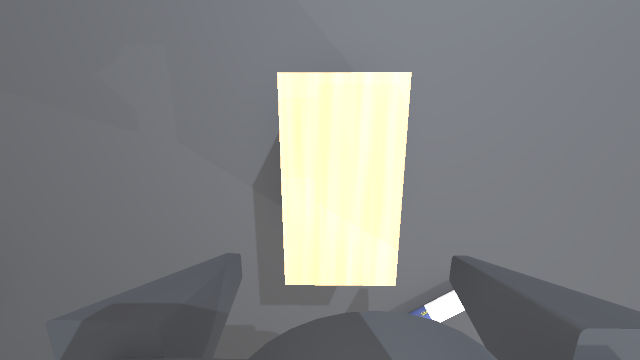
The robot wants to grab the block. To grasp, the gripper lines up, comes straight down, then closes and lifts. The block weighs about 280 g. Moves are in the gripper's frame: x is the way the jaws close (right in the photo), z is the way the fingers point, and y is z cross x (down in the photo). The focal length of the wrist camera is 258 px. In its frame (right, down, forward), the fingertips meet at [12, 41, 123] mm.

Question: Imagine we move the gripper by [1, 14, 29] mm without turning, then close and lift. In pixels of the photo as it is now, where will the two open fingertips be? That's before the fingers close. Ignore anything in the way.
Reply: [259, 259] and [426, 261]

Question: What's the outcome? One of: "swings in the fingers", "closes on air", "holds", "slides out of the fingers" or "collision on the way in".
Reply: holds

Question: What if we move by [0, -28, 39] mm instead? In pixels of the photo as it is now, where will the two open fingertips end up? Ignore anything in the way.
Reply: [258, 187] and [424, 188]
